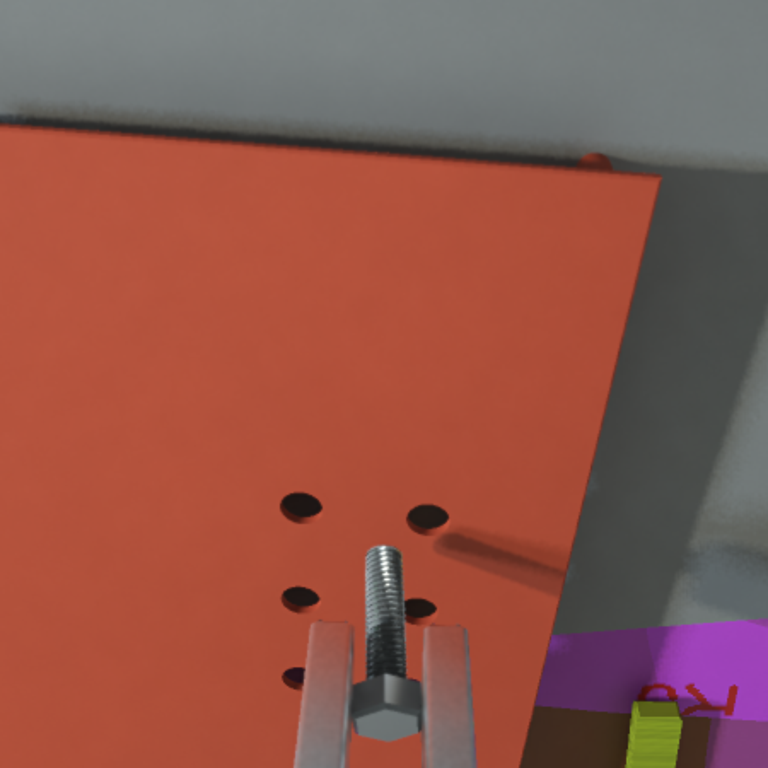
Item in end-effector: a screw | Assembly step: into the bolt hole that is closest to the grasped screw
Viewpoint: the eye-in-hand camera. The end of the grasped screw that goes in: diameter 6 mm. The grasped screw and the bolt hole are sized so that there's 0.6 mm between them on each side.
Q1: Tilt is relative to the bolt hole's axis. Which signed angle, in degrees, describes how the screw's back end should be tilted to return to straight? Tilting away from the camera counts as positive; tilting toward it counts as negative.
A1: -8°

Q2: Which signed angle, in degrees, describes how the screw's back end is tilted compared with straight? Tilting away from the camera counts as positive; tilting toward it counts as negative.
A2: +8°

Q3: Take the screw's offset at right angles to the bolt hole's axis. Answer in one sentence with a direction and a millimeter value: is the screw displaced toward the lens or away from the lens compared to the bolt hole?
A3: It is displaced 1.8 mm away from the lens.

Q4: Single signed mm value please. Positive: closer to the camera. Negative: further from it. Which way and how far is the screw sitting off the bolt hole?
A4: -1.8

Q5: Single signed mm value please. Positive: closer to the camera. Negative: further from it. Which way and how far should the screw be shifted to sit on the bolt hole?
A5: 1.8

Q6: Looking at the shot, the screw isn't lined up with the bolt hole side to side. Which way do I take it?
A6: Right

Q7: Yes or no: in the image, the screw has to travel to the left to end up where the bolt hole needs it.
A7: No

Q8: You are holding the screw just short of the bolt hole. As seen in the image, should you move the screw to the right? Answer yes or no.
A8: Yes

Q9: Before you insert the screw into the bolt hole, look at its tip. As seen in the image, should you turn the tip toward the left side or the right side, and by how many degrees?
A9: The right side, 5 degrees

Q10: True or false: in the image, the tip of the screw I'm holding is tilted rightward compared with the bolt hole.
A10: False
